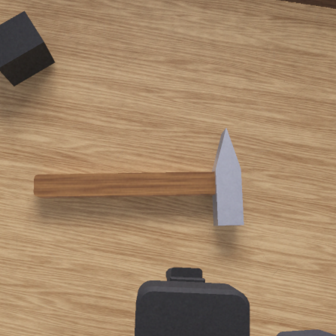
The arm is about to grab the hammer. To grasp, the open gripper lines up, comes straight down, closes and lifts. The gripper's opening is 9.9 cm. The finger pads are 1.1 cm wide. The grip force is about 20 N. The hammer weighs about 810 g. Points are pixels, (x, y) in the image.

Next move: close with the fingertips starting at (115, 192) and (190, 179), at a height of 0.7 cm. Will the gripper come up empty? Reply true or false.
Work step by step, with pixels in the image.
Way in: a finger hits the hammer at (193, 181).
Answer: true
